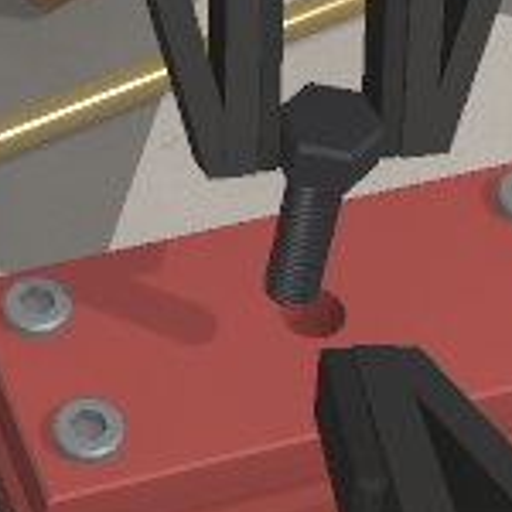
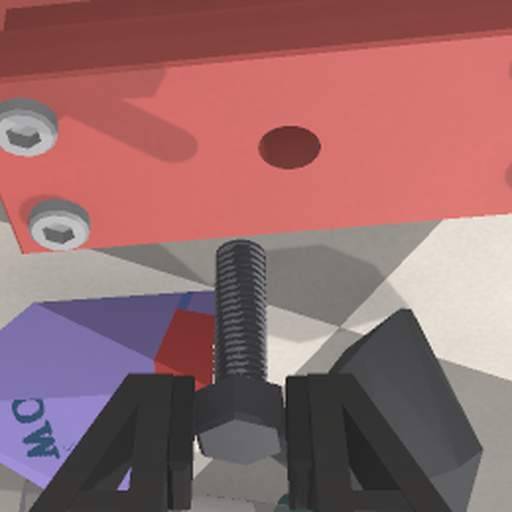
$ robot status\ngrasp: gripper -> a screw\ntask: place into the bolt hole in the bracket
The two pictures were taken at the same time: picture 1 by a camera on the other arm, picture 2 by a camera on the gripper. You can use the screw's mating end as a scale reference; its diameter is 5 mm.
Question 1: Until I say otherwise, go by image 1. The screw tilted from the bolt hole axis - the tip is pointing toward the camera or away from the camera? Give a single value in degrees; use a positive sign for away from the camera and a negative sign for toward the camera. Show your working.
Tip at (291, 287)
20 mm back along its center line: (328, 129)
If it were straight, that would be at (328, 129)
The difference has a component of 0.0 px away from the camera
At about 9.06 px/mm, that's 0.0 / 9.06 = 0.0 mm
Its tail end leans asin(0.0 / 20) = 0° that way
=> 0
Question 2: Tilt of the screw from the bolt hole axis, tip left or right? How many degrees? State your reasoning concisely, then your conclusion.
Tip at (291, 287)
20 mm back along its center line: (328, 129)
If it were straight, that would be at (328, 129)
The difference has a component of 0.0 px right
At about 12.62 px/mm, that's 0.0 / 12.62 = 0.0 mm
Its tail end leans asin(0.0 / 20) = 0° that way
=> 0°
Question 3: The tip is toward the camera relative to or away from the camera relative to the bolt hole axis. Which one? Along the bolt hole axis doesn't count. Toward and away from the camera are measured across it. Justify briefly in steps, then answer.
Image 1: tip at (291, 287), bolt hole at (312, 312)
Image 2: tip at (240, 254), bolt hole at (289, 147)
Let g be the gap along the axis, d the offset away from image 1's camera, and s the offset to the right in image 1
s ≈ -2.4 mm
In image 1 it looks 1.6 mm out along the axis: 0.64 g + 0.77 d + 0.01 s = 1.6
In image 2 it looks 10.0 mm out along the axis: 0.73 g - 0.6 d + 0.32 s = 10.0
Solving: g = 9.8 mm, d = -6.0 mm
=> Toward
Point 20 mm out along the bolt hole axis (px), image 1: (350, 165)
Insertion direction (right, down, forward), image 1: [-0.03, 0.58, 0.81]
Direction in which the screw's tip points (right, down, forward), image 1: [-0.03, 0.58, 0.81]
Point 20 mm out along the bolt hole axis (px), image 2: (293, 312)
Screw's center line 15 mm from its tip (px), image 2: (240, 383)
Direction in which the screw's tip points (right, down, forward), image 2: [0.00, -0.84, 0.54]
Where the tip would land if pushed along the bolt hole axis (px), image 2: (240, 178)
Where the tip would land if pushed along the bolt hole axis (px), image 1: (274, 355)
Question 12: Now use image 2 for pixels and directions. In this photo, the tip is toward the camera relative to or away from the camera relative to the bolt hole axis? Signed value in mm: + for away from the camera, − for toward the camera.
4.3
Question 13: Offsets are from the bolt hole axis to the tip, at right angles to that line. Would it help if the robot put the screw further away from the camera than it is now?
No
